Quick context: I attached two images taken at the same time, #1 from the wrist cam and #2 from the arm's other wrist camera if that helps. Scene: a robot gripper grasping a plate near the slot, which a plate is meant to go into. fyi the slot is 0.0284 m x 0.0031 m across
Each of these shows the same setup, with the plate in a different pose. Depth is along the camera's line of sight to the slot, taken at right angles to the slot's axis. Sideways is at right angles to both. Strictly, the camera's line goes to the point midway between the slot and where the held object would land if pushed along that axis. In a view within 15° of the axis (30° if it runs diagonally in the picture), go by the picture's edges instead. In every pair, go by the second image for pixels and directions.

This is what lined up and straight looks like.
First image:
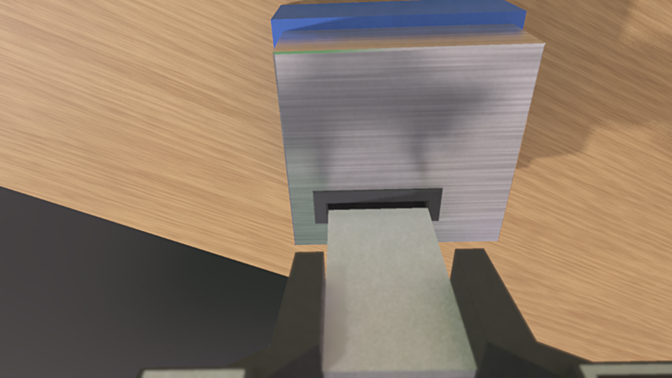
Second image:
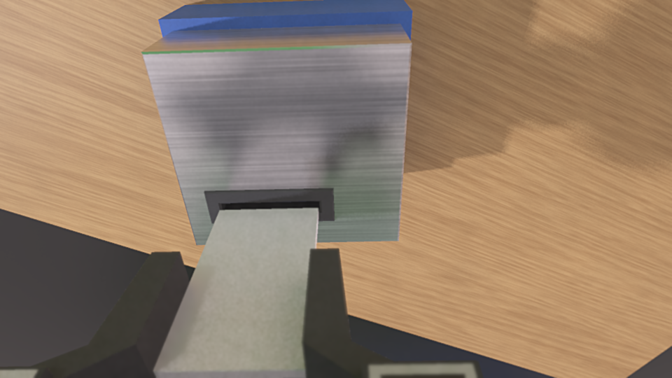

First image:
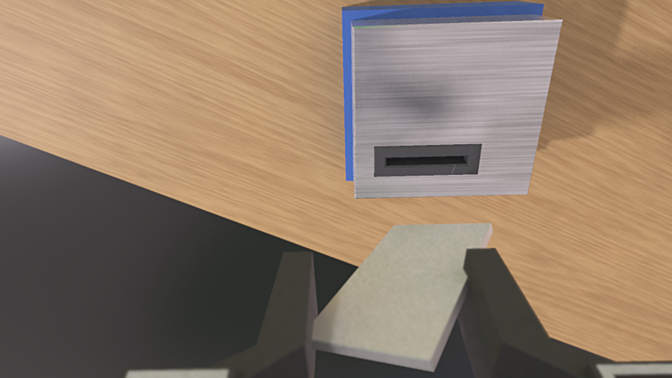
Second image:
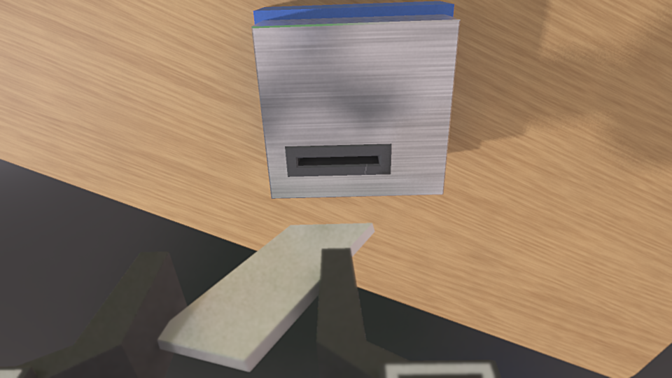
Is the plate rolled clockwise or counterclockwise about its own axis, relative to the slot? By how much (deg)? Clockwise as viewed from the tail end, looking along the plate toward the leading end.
counterclockwise, 16.6 deg
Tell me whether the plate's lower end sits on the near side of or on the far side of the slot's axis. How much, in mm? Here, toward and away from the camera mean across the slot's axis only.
far side, 6 mm
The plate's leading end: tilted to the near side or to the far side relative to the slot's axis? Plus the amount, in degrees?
near side, 0.9 deg
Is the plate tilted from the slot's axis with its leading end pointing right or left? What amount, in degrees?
right, 29.1 deg

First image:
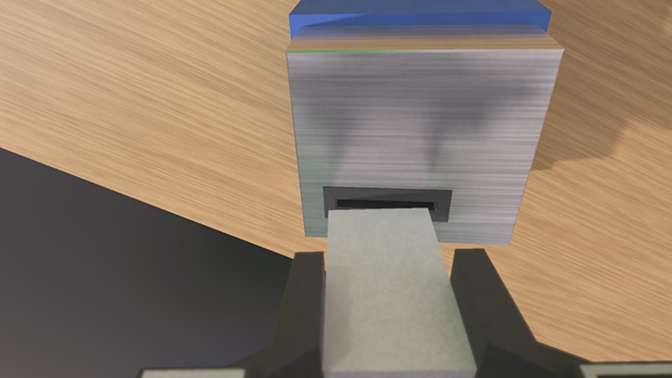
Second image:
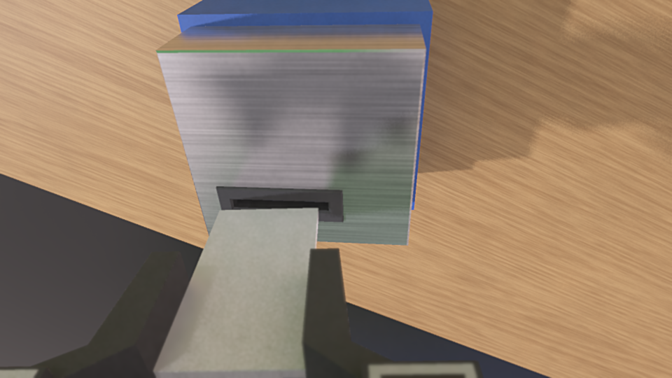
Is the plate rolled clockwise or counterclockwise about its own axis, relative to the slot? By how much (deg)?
0.0 deg
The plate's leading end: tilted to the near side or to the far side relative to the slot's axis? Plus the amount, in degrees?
far side, 4.2 deg
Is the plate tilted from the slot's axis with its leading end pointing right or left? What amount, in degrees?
left, 4.2 deg

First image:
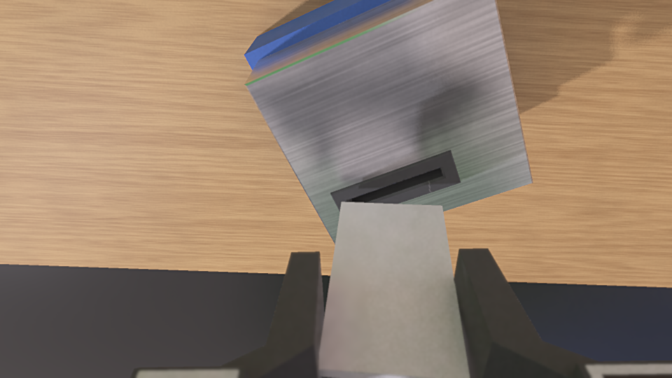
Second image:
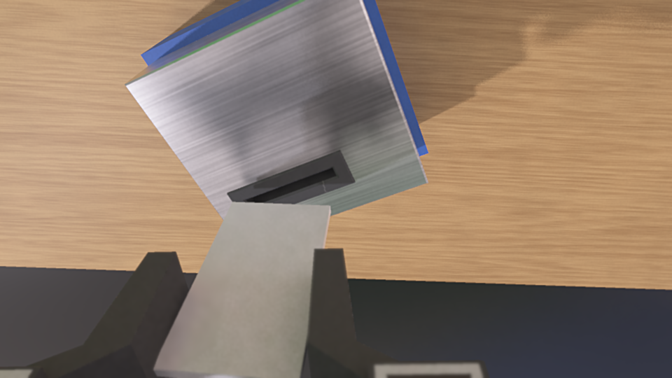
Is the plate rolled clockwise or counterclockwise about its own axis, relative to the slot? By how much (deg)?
clockwise, 21.5 deg
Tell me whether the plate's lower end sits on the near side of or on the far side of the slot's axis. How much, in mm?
far side, 2 mm
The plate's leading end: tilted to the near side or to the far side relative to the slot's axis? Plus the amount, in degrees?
near side, 5.3 deg
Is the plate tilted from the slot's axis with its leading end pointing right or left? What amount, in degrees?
right, 4.4 deg
